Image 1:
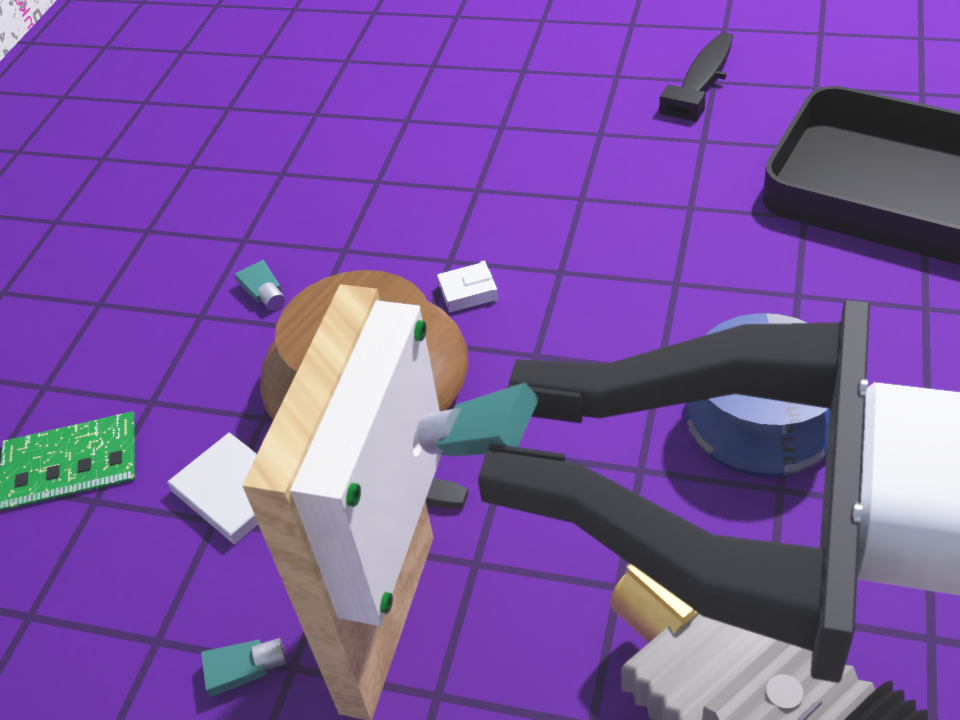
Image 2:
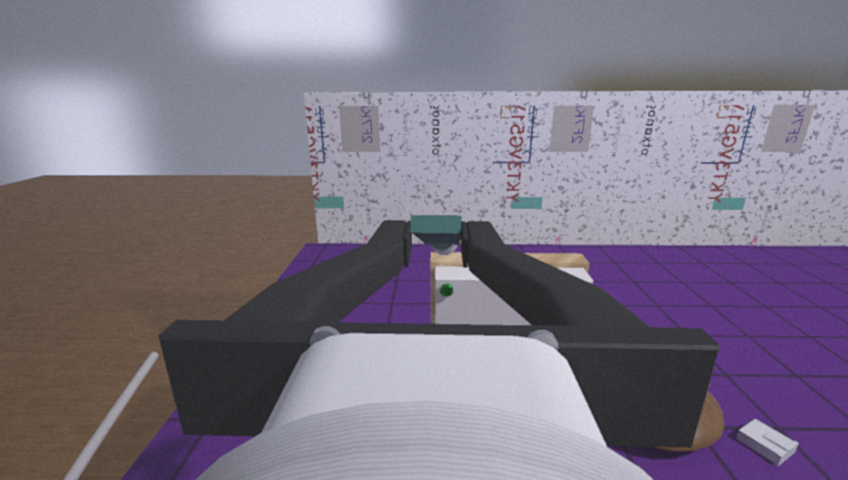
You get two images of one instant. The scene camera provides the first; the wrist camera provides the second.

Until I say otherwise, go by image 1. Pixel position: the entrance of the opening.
(418, 440)

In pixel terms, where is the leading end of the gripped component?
(430, 434)

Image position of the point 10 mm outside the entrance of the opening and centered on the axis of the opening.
(447, 444)

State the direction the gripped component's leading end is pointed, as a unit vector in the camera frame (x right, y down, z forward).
[-0.72, 0.18, 0.67]

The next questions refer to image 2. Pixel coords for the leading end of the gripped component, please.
(444, 243)

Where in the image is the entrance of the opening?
(539, 353)

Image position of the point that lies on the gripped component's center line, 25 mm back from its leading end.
(437, 227)

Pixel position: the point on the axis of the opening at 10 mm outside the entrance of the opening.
(544, 365)

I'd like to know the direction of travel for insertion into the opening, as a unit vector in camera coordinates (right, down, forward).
[0.03, -0.35, 0.93]

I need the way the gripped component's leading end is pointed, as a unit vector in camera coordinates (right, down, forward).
[0.15, 0.22, 0.97]

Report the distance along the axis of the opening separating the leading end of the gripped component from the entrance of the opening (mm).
28.7 mm

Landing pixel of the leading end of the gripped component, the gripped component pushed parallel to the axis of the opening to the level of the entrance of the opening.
(443, 220)

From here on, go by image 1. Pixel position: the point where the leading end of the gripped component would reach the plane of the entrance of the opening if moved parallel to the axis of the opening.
(323, 418)

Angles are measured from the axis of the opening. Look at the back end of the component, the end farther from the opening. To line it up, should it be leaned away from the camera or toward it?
Away

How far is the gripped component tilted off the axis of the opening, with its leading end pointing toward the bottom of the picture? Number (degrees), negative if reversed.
13

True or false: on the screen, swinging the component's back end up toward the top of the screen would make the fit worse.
True

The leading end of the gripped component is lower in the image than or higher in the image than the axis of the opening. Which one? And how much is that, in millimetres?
Higher, 2.1 mm

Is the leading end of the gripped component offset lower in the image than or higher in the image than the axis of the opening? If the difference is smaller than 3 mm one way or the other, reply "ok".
ok

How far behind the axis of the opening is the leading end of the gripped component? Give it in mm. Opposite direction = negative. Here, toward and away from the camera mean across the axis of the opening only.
-87.1

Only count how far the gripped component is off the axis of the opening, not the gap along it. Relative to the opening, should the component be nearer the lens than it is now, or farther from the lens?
Farther
